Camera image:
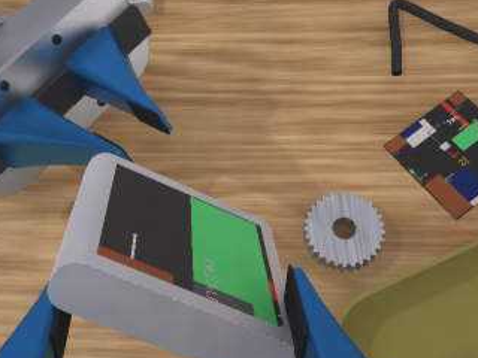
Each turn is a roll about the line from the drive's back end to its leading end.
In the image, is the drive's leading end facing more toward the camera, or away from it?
away

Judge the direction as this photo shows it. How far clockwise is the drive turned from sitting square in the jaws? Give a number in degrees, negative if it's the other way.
26

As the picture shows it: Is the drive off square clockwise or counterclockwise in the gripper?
clockwise

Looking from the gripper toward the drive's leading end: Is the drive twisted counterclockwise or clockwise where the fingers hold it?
clockwise
